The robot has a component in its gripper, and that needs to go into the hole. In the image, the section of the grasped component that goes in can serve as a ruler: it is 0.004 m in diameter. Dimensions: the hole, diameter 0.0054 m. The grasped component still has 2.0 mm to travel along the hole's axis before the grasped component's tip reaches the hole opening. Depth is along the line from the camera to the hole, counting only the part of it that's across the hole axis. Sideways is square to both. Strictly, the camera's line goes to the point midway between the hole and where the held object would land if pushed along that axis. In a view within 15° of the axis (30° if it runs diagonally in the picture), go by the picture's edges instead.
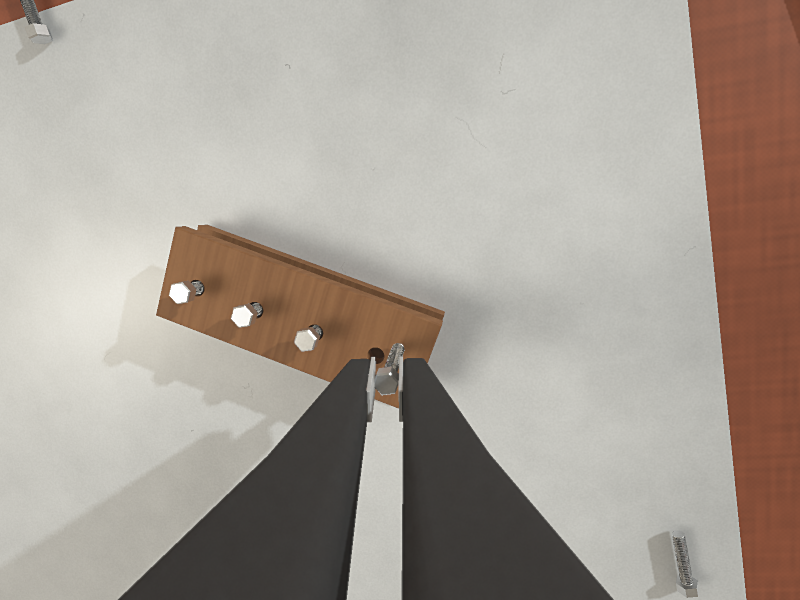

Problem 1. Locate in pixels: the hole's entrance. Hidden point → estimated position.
x=375, y=355
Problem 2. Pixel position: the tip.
x=398, y=348
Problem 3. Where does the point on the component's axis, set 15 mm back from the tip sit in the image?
x=390, y=371
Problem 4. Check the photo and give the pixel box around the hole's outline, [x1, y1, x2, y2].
[367, 347, 384, 364]
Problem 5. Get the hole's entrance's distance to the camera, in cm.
14.6 cm
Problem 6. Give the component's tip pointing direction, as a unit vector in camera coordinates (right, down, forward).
[0.14, -0.31, 0.94]
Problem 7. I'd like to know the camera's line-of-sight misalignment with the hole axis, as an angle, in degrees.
21
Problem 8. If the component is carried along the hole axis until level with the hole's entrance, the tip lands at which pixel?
x=399, y=346
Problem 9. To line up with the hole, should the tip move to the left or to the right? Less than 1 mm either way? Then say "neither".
Left
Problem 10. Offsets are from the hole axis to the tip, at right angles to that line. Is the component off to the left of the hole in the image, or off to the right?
It's off to the right.
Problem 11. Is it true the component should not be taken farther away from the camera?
No
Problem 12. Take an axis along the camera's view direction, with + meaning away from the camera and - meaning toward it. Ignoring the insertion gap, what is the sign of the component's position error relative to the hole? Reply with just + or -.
-
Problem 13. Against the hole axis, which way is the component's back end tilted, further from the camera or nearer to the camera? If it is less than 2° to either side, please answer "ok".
Further
